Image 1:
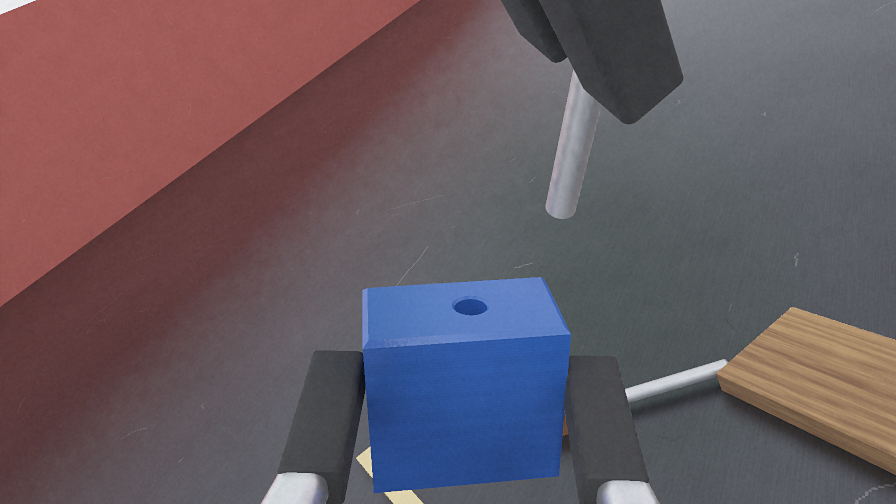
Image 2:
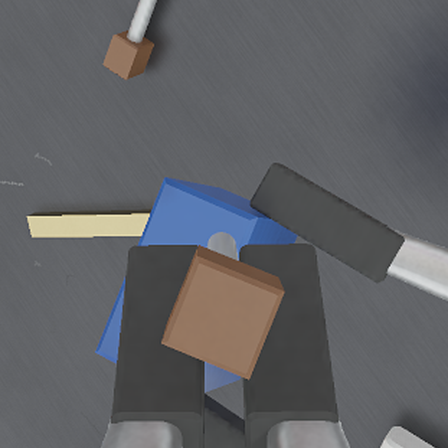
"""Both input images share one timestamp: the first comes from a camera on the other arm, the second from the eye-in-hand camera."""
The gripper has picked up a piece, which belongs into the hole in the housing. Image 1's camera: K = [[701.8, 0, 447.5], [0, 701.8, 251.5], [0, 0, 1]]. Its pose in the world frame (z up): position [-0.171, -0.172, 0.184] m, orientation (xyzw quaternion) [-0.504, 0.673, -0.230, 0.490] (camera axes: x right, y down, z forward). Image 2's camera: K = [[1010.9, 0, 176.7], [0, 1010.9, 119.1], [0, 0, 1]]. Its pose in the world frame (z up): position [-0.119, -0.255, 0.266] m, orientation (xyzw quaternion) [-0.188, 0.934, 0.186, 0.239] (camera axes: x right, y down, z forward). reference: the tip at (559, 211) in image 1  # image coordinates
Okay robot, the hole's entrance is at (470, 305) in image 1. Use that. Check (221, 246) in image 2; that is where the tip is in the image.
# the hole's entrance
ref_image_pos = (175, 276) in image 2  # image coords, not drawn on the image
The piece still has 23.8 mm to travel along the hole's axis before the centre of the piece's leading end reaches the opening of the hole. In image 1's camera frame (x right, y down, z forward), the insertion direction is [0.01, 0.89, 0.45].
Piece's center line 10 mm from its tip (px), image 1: (571, 159)
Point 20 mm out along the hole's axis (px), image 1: (471, 203)
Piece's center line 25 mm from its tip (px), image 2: (221, 266)
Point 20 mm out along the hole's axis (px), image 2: (132, 279)
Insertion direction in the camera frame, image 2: [0.36, 0.13, 0.92]
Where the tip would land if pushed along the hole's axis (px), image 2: (264, 247)
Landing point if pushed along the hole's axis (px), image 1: (550, 342)

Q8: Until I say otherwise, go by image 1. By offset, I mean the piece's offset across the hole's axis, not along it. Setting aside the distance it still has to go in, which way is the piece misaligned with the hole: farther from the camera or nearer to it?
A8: Nearer

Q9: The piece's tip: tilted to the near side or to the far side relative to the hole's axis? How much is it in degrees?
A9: 19 degrees to the far side

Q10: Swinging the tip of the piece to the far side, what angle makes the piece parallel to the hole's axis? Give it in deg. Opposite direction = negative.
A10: -19

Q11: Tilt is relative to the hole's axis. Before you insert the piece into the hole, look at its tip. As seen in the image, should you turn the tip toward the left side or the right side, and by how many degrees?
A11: The right side, 5 degrees

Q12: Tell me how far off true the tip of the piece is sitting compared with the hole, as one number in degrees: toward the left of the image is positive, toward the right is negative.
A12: 5°

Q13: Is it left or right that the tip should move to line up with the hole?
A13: Left

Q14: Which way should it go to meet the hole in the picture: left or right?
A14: Left

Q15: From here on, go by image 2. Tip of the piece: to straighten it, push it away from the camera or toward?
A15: Toward

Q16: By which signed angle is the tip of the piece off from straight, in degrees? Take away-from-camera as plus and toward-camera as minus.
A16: +19°

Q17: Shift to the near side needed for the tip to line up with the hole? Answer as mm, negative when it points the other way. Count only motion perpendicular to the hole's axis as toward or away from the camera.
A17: -17.0

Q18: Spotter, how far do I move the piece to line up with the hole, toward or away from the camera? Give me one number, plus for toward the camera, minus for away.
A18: -17.0 mm
